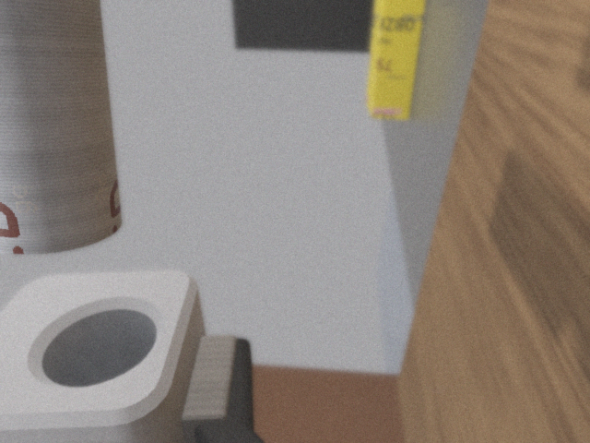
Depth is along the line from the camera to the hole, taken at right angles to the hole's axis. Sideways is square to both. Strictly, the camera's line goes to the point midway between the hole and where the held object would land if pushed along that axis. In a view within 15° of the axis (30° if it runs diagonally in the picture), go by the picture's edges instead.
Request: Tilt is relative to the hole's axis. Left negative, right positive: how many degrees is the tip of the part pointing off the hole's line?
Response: -8.0°

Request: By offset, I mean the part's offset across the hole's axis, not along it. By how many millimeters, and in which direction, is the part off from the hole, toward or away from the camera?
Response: 5.1 mm toward the camera

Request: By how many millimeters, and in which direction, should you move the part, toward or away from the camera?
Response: 5.1 mm away from the camera

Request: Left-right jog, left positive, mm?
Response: -1.3 mm

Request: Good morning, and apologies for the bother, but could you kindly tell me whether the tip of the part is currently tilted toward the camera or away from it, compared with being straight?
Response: Toward

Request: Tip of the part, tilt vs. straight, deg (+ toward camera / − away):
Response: 3.6°
